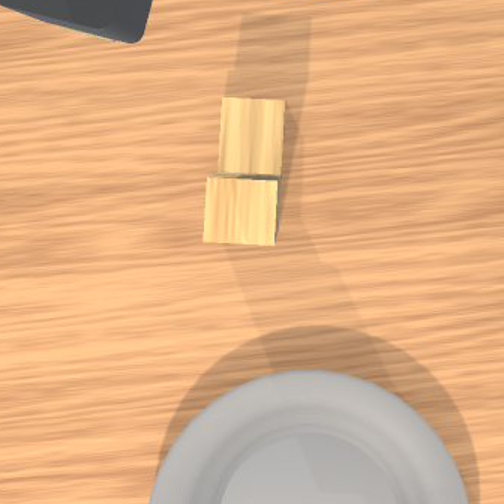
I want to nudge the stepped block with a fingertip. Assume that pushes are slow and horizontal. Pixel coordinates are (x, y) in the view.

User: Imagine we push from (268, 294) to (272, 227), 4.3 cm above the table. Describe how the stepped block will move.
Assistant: It slides, and turns counterclockwise by about 15° (seen from above).
